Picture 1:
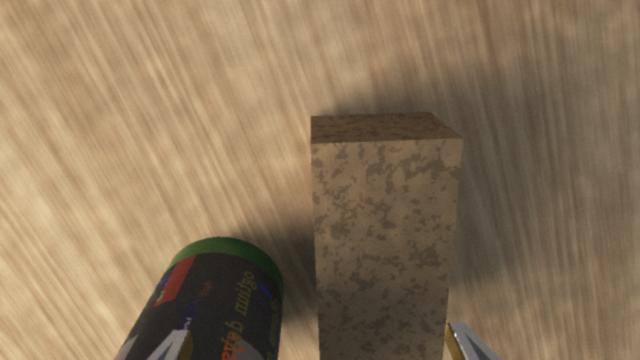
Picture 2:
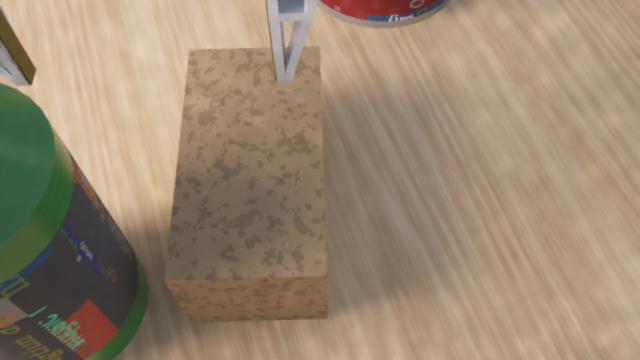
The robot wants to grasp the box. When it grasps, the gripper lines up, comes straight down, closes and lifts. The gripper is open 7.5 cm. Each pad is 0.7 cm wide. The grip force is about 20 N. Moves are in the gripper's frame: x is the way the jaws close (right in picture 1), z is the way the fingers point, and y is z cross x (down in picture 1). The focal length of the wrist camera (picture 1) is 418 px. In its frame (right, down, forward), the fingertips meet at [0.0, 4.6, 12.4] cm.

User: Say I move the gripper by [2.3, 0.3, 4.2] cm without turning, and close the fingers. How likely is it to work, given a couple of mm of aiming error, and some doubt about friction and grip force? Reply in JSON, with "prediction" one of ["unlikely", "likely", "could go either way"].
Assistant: {"prediction": "could go either way"}
